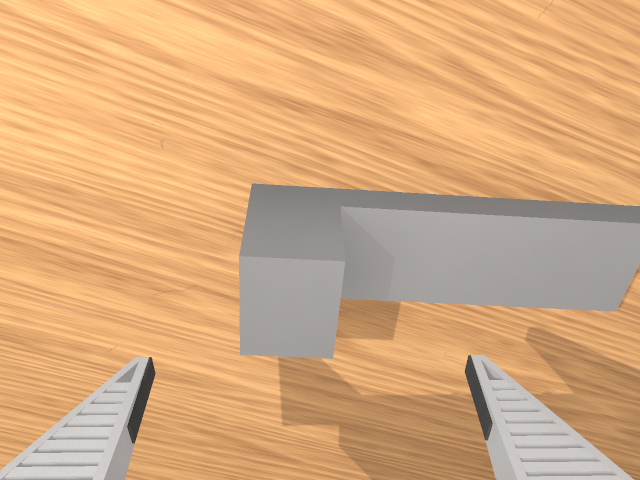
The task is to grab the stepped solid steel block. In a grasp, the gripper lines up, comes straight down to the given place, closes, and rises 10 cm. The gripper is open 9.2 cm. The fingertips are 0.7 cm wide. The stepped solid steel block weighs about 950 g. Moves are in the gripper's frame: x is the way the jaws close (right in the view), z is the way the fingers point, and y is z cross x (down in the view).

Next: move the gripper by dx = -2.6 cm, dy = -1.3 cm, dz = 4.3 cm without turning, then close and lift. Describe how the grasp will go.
It's held firmly, and lifts cleanly.

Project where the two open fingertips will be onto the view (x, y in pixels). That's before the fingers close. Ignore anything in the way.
[99, 245] and [367, 245]
